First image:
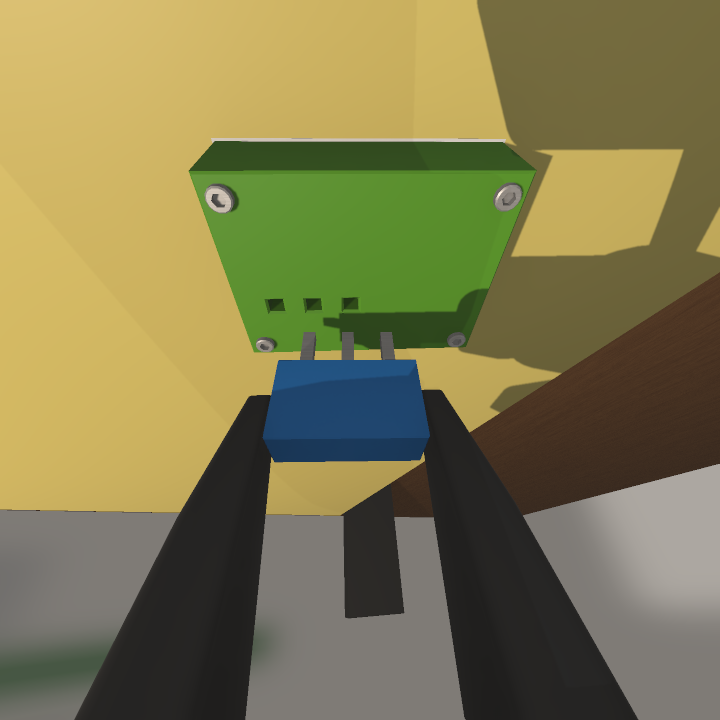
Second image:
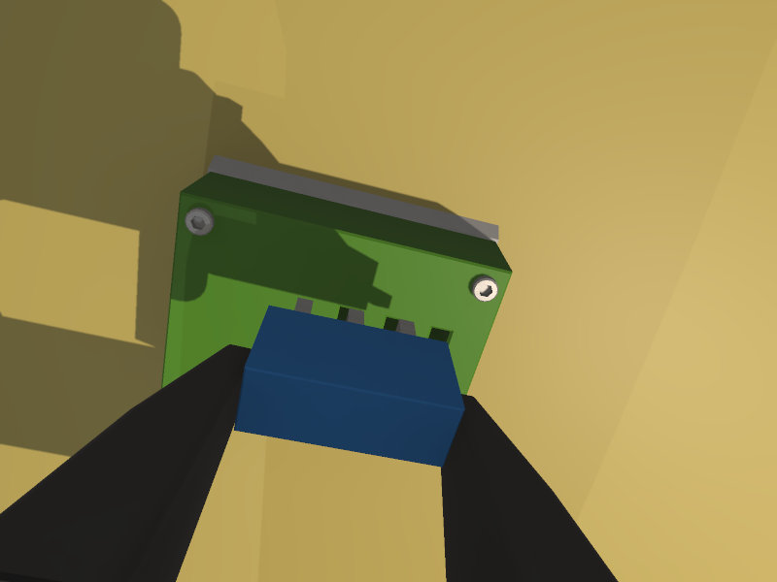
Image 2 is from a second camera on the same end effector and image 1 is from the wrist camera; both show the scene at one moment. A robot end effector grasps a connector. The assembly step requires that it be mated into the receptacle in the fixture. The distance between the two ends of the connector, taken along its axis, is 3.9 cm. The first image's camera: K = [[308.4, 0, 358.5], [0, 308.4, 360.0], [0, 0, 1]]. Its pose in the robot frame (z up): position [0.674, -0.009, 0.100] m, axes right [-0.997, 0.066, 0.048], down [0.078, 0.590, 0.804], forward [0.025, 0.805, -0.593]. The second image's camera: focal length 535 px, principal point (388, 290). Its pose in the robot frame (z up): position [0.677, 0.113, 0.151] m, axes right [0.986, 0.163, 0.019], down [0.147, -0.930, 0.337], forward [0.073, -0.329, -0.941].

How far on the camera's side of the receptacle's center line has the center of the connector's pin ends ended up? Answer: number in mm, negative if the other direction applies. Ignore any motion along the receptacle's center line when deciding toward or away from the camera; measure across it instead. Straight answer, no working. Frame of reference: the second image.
7
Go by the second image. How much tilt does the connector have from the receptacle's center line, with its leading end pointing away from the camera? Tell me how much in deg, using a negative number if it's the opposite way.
0
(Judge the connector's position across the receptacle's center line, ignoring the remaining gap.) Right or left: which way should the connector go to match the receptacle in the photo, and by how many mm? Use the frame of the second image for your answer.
Right, 9 mm
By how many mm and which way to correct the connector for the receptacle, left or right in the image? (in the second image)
9 mm right
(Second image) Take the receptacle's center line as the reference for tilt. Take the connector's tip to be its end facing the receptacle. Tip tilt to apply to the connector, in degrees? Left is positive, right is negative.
-2°
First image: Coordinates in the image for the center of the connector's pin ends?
(348, 335)
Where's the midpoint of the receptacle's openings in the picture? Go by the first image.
(313, 305)
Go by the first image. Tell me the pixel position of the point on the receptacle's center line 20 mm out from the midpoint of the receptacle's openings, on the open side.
(310, 351)
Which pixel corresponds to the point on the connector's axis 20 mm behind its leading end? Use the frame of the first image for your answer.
(347, 387)
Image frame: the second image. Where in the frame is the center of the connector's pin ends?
(355, 316)
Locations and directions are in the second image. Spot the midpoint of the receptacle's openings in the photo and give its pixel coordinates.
(393, 328)
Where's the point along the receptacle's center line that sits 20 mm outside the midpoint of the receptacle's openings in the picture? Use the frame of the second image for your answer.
(394, 371)
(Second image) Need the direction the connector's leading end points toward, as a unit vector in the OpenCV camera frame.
[-0.03, -0.41, 0.91]
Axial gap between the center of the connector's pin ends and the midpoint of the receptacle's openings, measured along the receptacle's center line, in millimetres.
9 mm
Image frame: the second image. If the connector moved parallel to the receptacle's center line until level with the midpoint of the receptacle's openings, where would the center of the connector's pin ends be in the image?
(357, 300)
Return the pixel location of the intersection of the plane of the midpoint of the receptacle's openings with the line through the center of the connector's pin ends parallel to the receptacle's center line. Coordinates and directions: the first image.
(347, 317)
